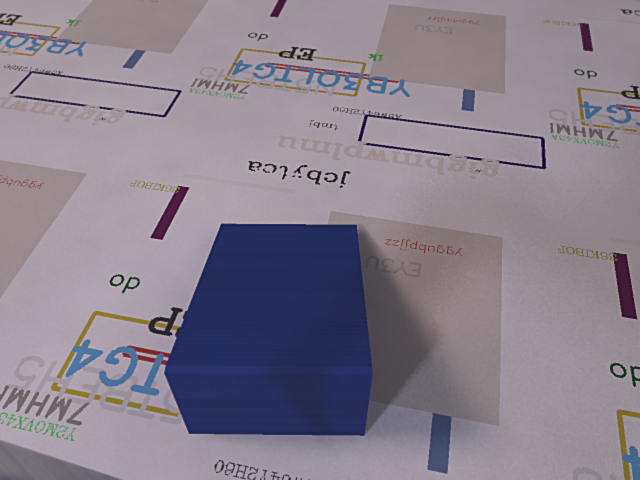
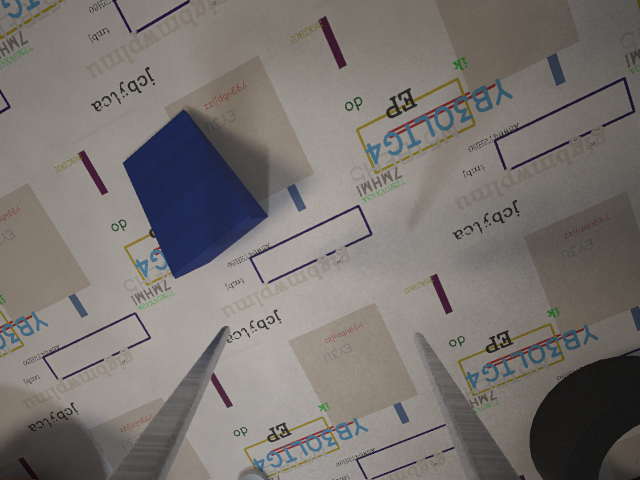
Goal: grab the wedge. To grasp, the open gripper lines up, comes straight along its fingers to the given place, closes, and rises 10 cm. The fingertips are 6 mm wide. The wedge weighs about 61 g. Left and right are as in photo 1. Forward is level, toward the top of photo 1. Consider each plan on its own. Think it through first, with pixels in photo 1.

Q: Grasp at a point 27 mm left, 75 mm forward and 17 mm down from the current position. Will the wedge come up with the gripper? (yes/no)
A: Open fingertips: [134, 256] and [370, 436]
Their height above the table: 26 mm
Way in: clear.
The fingers overlap it by 9 mm from their tips.
They meet a corner or a slope.
That's too steep for friction to hold.
Answer: no

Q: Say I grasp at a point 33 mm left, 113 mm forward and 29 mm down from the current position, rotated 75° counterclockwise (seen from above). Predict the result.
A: Open fingertips: [109, 318] and [342, 199]
Their height above the table: 14 mm
Way in: clear.
The fingers overlap it by 5 mm from their tips.
They meet a corner or a slope.
That's too steep for friction to hold.
Answer: It slips out of the fingers as they lift.
